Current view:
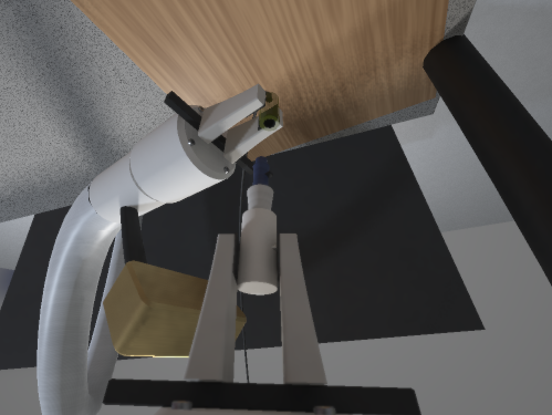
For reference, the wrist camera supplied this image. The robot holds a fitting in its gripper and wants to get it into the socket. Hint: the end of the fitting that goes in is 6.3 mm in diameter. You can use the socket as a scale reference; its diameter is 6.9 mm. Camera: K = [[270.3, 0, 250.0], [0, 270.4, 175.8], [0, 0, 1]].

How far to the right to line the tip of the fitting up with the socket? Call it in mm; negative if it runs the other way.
4.6
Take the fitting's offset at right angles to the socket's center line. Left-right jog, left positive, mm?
-4.6 mm
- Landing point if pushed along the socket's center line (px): (261, 123)
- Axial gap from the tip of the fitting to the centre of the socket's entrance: 29.8 mm
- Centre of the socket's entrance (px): (269, 123)
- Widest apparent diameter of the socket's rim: 12 px
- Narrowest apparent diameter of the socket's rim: 9 px
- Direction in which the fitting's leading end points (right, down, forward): [0.05, -0.77, 0.64]
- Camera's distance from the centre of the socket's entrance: 16.5 cm
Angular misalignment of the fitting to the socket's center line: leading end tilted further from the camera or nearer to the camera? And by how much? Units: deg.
0 deg
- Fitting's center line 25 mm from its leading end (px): (260, 199)
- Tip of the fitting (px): (261, 160)
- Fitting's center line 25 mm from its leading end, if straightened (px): (260, 199)
